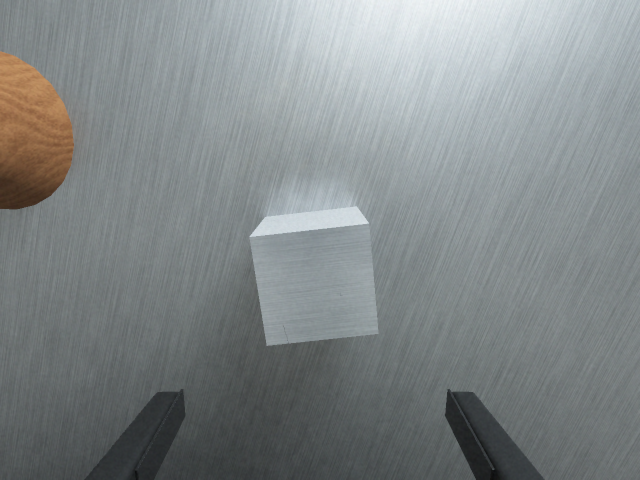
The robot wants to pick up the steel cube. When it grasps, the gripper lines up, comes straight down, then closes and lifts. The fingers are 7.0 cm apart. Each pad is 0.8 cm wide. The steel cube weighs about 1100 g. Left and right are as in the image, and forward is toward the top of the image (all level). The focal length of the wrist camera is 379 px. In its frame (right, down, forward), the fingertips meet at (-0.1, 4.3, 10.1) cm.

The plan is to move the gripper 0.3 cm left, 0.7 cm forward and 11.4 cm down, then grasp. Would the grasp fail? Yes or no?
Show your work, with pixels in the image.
Open fingertips: (248, 258) and (374, 259)
Their height above the table: 1.2 cm
Way in: clear.
The fingers overlap it by 4.1 cm from their tips.
Width at the pads: 5.3 cm
Once gripped, the pads press on it about 5° from head-on.
Weight: about 1100 g
Center of mass: (316, 269), 0.2 cm horizontally from the middle of where it's gripped
The pads can hold that.
Answer: No

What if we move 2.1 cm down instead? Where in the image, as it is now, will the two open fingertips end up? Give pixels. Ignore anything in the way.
(207, 359) and (424, 359)

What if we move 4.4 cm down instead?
(224, 327) and (407, 327)

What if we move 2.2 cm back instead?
(190, 470) and (440, 469)
